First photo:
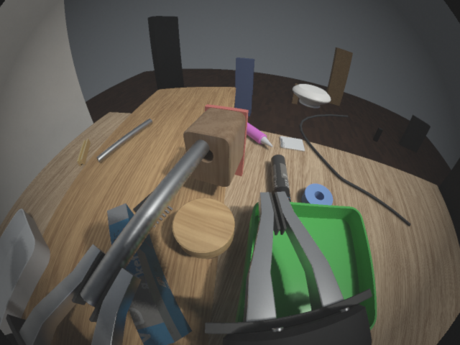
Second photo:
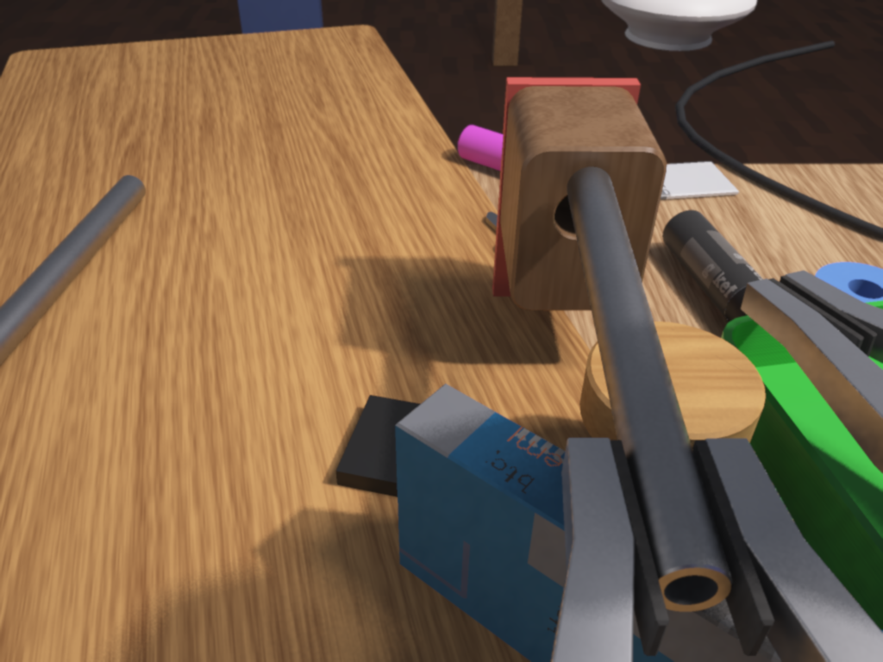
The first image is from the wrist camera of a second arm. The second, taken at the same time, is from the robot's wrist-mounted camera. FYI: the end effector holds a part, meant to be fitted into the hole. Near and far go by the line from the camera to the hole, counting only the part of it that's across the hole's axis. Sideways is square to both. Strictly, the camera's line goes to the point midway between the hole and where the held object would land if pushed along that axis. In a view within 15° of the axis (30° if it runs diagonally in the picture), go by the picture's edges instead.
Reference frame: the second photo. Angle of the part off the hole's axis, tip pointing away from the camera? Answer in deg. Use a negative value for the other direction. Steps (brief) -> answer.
Tip at x=589, y=187
50 mm back along its center line: x=616, y=296
If it were straight, that would be at x=626, y=296
The difference has a component of 3.0 px towards the camera
At about 3.55 px/mm, that's 3.0 / 3.55 = 0.8 mm
Its tail end leans asin(0.8 / 50) = 1° that way, so its tip points away from the camera
So: 1

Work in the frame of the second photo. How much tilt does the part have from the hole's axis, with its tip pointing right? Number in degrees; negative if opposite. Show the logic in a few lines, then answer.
Tip at x=589, y=187
50 mm back along its center line: x=616, y=296
If it were straight, that would be at x=626, y=296
The difference has a component of 8.9 px left
At about 4.67 px/mm, that's 8.9 / 4.67 = 1.9 mm
Its tail end leans asin(1.9 / 50) = 2° that way, so its tip points right
So: 2

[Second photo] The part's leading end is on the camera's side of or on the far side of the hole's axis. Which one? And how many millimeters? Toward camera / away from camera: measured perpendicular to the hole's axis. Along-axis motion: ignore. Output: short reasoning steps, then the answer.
The second photo: tip at x=589, y=187, hole at x=581, y=215
The first photo: tip at x=202, y=146, hole at x=204, y=154
Let g be the gap along the axis, d the offset away from the second photo's camera, and s the offset to the right in the second photo
s ≈ 4.3 mm
In the second photo it looks -6.7 mm out along the axis: 0.53 g + 0.85 d - 0.02 s = -6.7
In the first photo it looks -5.0 mm across the axis (right is positive): 0.8 d + 0.6 s = -5.0
Solving: g = 2.7 mm, d = -9.5 mm
So: camera's side, 9.5 mm
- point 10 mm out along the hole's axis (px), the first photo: x=198, y=162
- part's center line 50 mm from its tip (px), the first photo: x=162, y=195
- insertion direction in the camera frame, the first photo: [0.34, -0.66, 0.67]
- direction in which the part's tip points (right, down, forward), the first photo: [0.38, -0.64, 0.66]
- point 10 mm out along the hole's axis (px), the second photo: x=587, y=234
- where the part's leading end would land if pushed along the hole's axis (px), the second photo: x=587, y=182
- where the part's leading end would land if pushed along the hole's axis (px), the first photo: x=203, y=144

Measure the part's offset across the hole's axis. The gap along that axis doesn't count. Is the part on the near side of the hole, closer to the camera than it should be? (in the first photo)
Yes

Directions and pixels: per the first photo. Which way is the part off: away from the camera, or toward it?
toward
